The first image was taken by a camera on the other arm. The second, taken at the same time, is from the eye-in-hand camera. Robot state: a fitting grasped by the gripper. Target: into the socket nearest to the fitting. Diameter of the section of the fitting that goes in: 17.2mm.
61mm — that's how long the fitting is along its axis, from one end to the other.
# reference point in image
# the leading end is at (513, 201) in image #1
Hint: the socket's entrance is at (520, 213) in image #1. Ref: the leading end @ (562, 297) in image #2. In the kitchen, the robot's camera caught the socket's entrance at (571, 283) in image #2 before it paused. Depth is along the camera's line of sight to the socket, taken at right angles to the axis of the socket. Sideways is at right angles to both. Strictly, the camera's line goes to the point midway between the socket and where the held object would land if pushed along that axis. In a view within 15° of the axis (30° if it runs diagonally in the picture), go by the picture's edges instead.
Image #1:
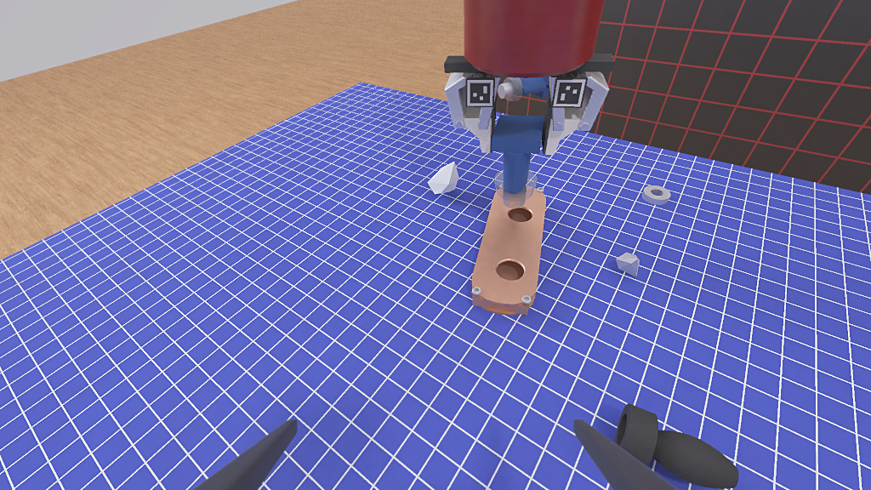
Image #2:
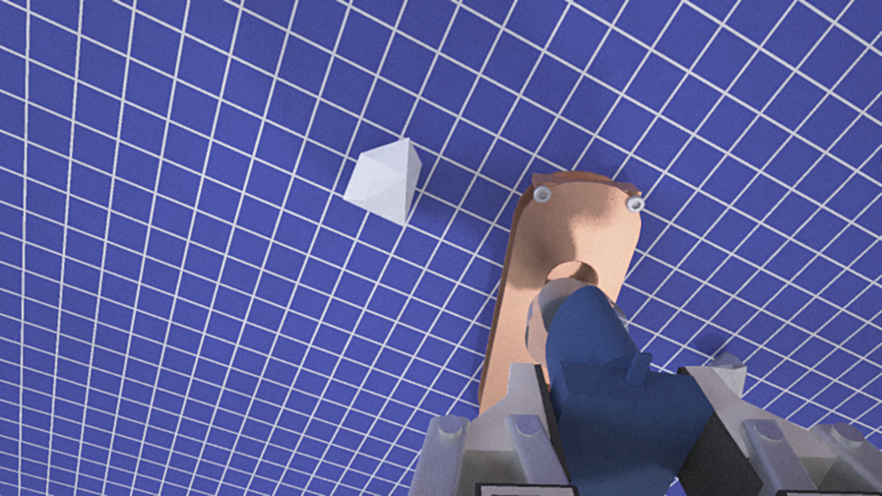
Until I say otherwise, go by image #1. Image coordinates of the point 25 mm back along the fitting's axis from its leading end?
(515, 174)
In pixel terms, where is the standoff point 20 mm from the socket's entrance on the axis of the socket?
(522, 193)
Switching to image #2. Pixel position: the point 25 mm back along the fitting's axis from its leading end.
(579, 345)
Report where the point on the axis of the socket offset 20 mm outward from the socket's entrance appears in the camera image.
(586, 316)
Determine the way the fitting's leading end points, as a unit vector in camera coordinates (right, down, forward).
[0.05, -0.47, 0.88]
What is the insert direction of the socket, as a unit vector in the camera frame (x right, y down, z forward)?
[0.02, -0.47, 0.88]
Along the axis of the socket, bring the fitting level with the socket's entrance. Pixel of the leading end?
(556, 280)
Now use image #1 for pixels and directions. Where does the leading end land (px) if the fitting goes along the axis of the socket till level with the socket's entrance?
(512, 212)
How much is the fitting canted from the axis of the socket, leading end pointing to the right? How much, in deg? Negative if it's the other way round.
1
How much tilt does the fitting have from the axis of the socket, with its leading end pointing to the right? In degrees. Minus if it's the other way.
1
